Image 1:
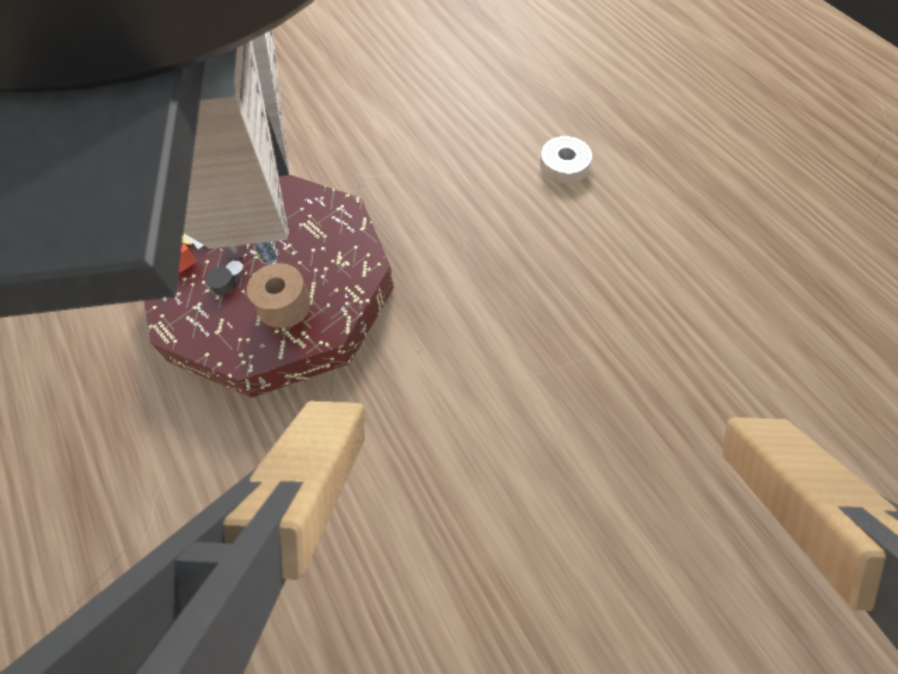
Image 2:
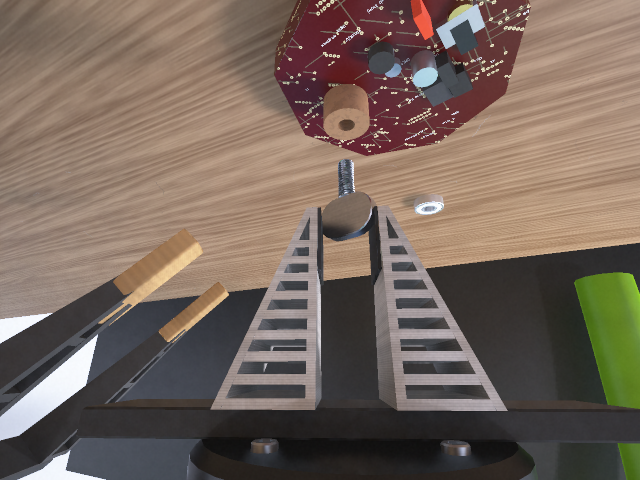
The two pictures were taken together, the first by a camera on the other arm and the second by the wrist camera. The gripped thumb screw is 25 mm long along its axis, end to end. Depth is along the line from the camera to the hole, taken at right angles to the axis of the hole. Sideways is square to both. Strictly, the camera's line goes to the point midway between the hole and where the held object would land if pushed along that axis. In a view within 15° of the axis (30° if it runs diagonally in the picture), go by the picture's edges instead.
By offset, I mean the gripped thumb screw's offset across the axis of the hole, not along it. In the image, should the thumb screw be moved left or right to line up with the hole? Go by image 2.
Right
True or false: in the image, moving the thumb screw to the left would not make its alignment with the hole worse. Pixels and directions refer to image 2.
False
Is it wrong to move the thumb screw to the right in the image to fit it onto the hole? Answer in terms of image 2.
No
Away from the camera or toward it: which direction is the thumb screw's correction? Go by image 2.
Toward the camera.
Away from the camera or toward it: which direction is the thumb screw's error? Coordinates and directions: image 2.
Away from the camera.
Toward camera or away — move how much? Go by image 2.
2 mm toward the camera.
